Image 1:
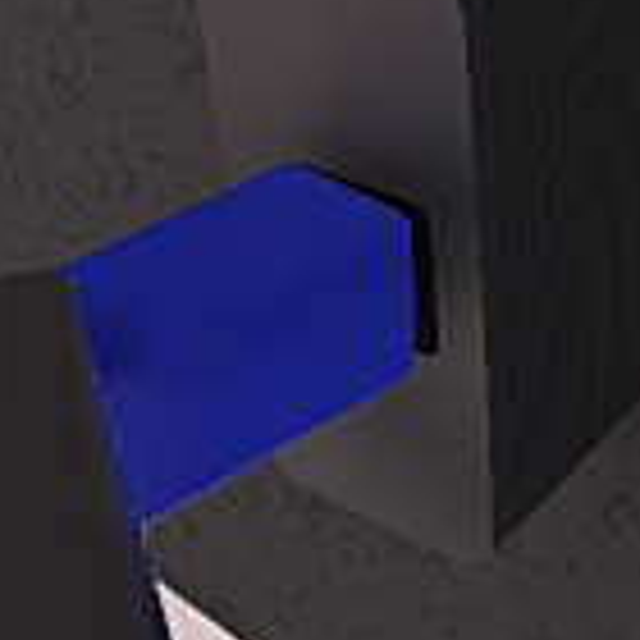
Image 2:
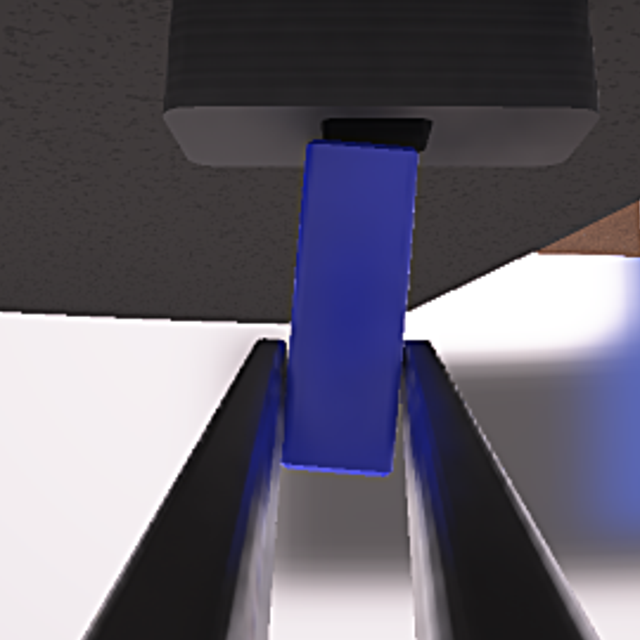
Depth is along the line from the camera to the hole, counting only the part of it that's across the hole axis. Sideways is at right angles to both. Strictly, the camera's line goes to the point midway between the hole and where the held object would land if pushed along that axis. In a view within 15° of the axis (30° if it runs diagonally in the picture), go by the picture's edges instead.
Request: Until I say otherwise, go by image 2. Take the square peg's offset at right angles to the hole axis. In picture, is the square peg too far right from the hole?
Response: No

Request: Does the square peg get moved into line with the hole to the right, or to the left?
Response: right

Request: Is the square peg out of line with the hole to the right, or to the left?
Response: left

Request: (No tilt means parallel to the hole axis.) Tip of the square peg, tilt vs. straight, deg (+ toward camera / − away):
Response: 7°

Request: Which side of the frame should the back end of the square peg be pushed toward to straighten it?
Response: Right

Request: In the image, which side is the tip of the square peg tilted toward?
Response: Right

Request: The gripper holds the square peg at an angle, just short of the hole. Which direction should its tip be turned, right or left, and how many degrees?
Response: Left, 5 degrees

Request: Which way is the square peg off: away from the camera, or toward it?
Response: toward
